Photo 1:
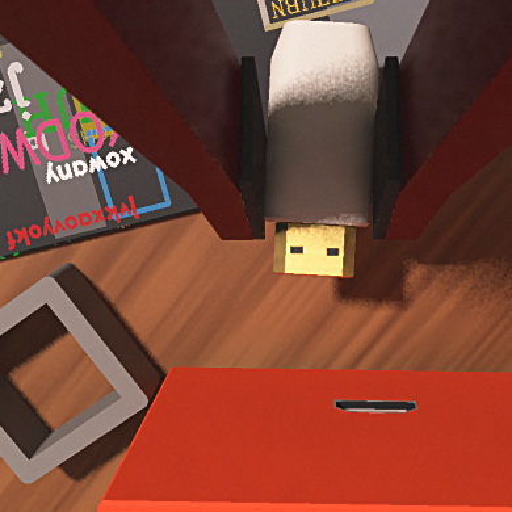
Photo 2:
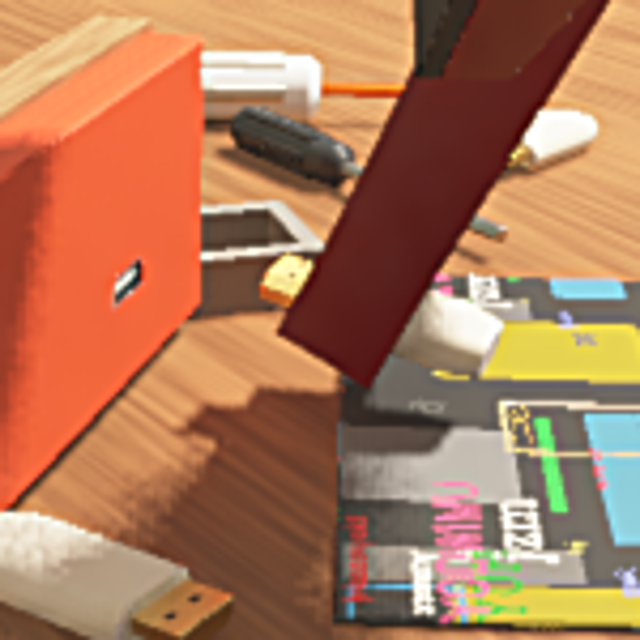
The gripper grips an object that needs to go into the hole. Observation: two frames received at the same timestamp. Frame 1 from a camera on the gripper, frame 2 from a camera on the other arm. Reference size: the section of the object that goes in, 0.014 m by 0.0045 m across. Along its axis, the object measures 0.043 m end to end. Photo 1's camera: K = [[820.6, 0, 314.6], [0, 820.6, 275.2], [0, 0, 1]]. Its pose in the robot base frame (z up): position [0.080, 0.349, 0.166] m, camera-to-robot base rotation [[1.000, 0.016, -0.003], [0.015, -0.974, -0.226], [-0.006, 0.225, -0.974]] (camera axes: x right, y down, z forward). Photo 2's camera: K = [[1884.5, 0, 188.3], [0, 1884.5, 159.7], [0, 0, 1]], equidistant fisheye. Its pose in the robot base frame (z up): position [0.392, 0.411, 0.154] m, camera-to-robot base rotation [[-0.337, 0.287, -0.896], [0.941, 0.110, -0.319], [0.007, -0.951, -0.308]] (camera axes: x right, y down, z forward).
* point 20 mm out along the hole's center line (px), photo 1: (379, 300)
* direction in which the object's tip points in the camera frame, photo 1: [-0.06, 1.00, 0.02]
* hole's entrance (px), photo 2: (128, 281)
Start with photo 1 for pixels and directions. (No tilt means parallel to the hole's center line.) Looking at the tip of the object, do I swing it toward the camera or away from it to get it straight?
Away
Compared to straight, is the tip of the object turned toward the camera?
Yes
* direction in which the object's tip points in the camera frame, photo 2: [-0.91, -0.31, 0.29]
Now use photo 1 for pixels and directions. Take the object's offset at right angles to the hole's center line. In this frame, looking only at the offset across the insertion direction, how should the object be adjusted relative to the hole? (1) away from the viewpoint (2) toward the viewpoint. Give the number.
1
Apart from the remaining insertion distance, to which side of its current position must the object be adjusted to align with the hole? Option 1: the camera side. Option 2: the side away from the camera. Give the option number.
2
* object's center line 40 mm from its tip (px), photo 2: (475, 344)
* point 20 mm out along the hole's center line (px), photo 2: (231, 295)
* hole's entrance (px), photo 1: (375, 406)
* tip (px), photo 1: (313, 275)
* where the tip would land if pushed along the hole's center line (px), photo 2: (151, 256)
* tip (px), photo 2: (273, 273)
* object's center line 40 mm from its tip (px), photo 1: (326, 45)
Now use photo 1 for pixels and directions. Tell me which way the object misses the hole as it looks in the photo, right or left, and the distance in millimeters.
Left, 11.7 millimeters
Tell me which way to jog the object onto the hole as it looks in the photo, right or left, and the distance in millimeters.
Right, 11.7 millimeters
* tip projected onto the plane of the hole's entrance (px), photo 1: (311, 406)
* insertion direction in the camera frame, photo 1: [-0.01, 0.97, 0.23]
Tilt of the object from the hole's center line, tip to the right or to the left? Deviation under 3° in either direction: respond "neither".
neither
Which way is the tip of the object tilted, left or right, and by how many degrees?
Left, 2 degrees
